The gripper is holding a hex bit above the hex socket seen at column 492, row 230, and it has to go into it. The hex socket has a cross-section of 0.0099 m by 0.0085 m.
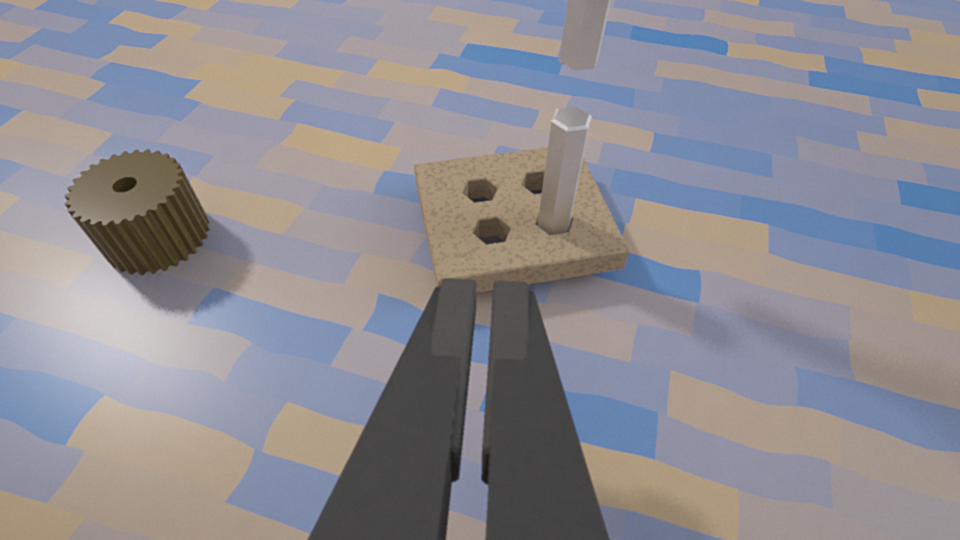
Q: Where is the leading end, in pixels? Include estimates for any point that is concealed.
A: (578, 61)
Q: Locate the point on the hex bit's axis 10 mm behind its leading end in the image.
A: (586, 16)
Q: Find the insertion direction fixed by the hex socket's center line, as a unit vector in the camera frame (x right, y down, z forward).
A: [-0.01, 0.62, 0.78]
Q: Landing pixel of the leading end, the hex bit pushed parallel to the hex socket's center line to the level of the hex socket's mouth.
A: (556, 192)
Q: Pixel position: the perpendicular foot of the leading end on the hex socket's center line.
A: (498, 98)
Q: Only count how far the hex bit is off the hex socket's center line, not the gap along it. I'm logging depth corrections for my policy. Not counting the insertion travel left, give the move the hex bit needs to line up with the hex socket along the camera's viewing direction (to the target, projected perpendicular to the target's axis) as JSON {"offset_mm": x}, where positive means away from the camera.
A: {"offset_mm": -15.9}
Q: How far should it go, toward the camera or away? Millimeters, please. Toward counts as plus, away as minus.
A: +15.9 mm
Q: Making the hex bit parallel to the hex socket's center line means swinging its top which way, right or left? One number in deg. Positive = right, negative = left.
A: -1.3
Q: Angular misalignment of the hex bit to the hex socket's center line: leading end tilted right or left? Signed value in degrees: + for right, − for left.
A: -1.3
